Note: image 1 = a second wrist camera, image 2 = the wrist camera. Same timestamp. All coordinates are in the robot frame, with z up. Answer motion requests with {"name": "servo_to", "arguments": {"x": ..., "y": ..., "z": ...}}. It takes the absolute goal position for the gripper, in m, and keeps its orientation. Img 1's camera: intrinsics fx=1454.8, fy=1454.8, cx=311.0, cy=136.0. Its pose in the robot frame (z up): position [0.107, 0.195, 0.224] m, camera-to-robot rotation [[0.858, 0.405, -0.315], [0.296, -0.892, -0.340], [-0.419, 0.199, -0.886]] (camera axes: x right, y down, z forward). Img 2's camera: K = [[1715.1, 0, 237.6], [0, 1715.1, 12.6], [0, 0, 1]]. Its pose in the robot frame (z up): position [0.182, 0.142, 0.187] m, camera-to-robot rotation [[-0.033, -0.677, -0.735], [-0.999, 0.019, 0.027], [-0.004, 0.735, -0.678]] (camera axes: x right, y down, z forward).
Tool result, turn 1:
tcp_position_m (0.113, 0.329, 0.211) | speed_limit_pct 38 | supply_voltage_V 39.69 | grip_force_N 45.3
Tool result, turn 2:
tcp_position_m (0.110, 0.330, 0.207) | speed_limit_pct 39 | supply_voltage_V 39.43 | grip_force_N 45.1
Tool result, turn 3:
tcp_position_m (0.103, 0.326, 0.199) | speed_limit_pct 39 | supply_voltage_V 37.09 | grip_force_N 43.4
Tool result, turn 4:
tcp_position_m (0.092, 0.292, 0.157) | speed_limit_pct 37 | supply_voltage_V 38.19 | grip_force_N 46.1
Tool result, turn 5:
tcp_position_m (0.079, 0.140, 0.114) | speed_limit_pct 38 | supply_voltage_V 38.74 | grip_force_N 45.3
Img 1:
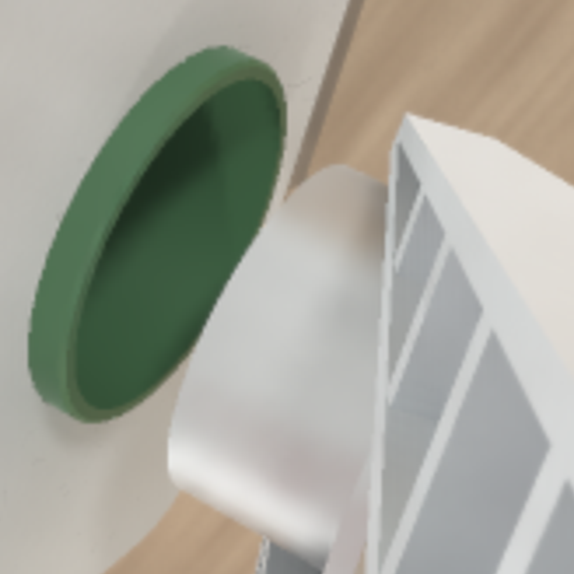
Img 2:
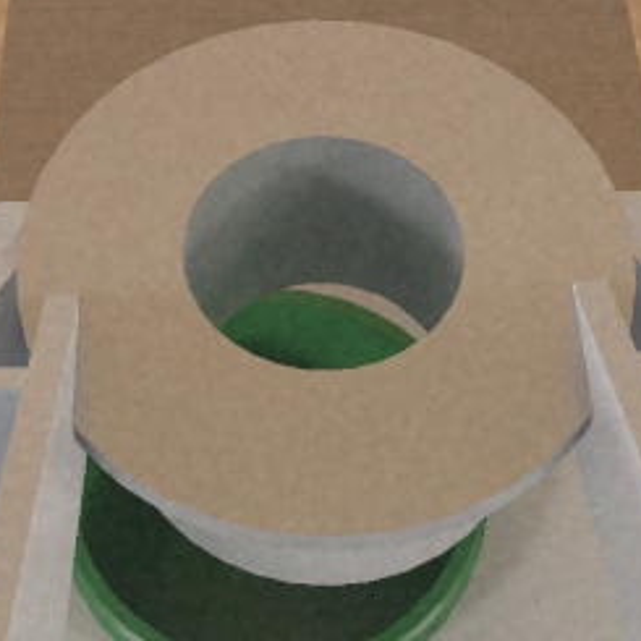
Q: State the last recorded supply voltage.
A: 38.74 V
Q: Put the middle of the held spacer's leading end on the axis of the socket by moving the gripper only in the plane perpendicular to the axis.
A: {"name": "servo_to", "arguments": {"x": 0.079, "y": 0.144, "z": 0.116}}
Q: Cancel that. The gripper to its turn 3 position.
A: {"name": "servo_to", "arguments": {"x": 0.103, "y": 0.326, "z": 0.199}}
